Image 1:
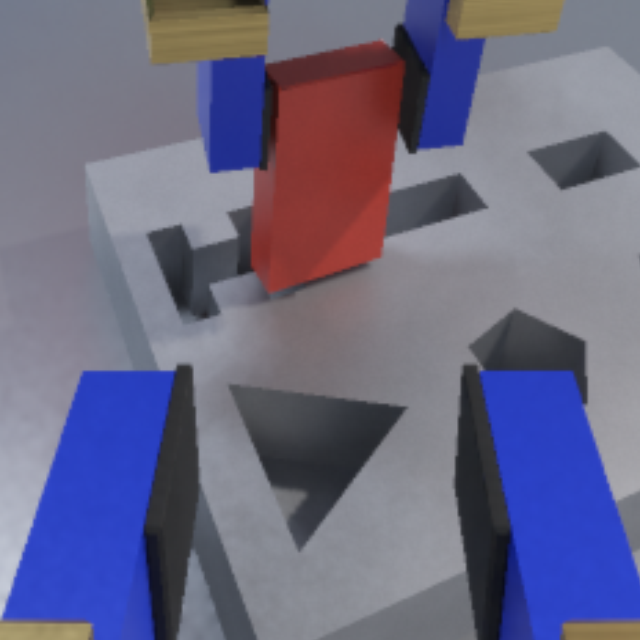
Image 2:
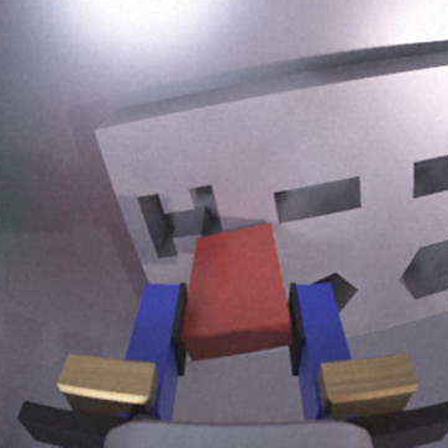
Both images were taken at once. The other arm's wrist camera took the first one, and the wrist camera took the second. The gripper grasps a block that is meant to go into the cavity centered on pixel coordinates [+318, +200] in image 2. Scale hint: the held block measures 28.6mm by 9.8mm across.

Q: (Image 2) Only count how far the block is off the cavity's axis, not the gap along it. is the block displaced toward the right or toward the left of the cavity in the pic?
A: toward the left
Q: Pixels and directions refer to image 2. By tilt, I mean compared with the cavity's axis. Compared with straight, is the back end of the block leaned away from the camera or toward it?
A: Toward the camera
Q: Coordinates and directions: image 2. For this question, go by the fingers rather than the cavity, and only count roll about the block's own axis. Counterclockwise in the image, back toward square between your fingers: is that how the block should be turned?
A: No
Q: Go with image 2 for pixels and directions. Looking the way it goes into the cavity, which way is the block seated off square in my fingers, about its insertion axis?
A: Counterclockwise
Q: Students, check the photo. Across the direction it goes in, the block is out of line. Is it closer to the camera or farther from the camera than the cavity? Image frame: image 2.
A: Farther
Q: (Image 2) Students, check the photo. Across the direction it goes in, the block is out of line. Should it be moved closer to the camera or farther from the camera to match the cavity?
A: Closer
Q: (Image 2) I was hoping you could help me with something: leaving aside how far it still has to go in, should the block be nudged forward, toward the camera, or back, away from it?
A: forward
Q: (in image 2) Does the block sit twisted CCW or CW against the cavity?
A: It sits twisted 2° CCW.
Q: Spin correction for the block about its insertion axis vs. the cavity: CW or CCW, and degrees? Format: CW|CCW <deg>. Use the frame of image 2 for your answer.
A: CW 2
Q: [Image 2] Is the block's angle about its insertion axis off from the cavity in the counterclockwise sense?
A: Yes.
